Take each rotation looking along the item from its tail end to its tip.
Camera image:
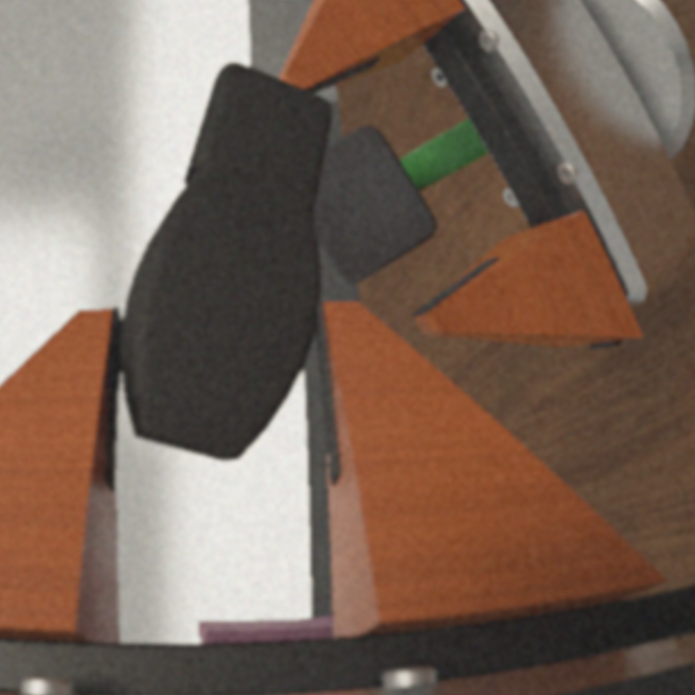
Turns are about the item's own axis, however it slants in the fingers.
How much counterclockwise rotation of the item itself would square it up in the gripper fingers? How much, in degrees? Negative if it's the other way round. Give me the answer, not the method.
19
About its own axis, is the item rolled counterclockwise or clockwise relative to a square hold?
clockwise
